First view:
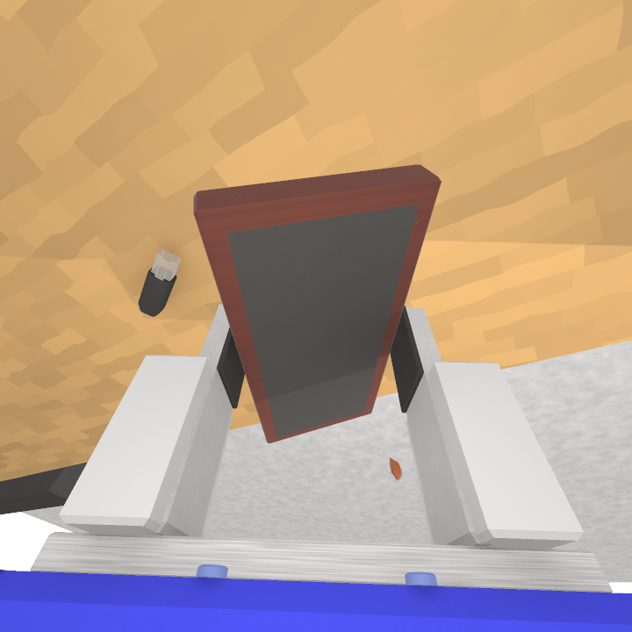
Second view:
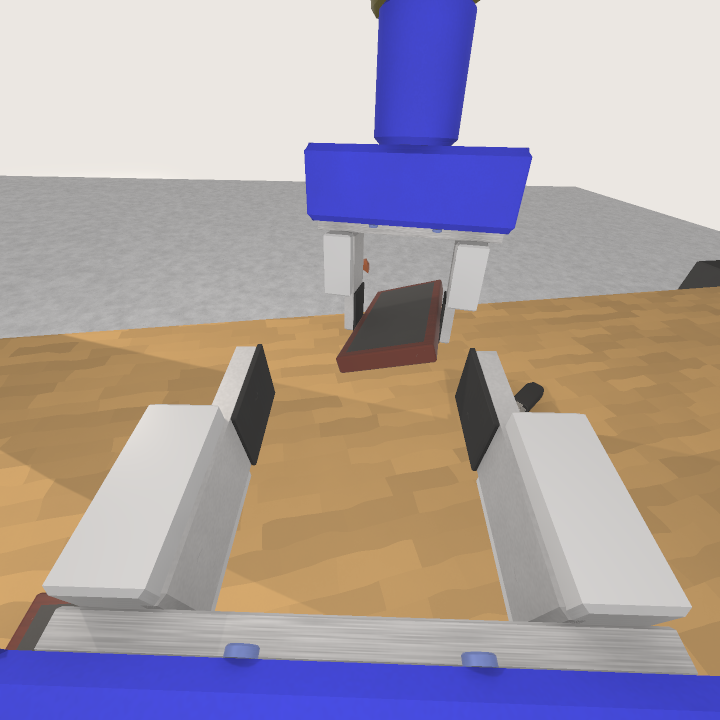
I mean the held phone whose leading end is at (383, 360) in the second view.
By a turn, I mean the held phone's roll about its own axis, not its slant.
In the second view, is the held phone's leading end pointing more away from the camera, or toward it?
toward
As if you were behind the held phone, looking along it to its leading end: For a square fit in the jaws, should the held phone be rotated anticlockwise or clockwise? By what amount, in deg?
anticlockwise, 18°
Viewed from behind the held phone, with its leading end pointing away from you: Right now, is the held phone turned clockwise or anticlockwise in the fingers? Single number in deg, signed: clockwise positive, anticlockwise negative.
18
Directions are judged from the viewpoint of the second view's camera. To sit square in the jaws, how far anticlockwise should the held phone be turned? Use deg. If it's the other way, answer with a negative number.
-18
